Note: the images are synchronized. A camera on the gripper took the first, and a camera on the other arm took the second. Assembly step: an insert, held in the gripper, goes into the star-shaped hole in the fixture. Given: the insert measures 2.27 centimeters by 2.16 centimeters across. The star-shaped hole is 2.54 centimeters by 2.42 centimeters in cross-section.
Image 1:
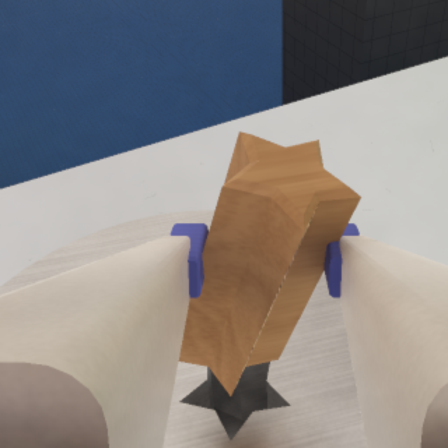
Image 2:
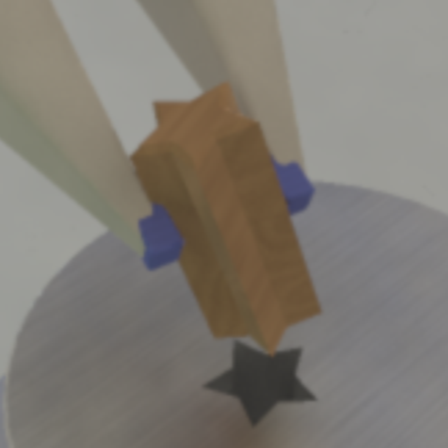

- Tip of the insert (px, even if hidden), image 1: (223, 347)
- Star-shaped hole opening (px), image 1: (236, 388)
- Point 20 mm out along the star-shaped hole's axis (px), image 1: (232, 332)
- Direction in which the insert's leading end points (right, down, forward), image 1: [-0.25, 0.68, 0.68]
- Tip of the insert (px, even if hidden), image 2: (267, 316)
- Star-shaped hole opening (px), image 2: (262, 379)
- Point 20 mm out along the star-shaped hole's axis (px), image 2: (264, 315)
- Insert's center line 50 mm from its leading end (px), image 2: (194, 130)
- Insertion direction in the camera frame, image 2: [-0.03, 0.67, 0.74]
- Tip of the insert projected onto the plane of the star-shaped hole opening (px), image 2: (265, 370)
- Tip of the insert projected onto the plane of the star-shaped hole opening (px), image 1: (227, 394)

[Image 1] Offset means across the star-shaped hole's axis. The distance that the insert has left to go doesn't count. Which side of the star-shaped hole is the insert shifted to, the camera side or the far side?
The camera side, 1.5 mm.

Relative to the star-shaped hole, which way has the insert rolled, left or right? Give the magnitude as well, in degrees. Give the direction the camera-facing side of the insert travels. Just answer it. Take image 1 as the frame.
Right, 12 degrees

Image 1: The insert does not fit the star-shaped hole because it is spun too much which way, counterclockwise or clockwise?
counterclockwise

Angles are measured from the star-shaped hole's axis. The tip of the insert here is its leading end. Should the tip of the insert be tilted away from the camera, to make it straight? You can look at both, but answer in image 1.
No

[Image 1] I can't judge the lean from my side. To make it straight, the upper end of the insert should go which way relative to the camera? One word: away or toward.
away

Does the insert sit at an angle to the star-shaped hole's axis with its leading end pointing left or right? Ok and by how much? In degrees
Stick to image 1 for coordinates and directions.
Left, 15 degrees

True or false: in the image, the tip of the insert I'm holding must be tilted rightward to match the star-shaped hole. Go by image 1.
True

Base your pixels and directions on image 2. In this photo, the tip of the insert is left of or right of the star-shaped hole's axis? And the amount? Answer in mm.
Right, 0.7 mm

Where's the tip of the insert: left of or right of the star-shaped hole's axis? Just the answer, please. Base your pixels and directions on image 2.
Right
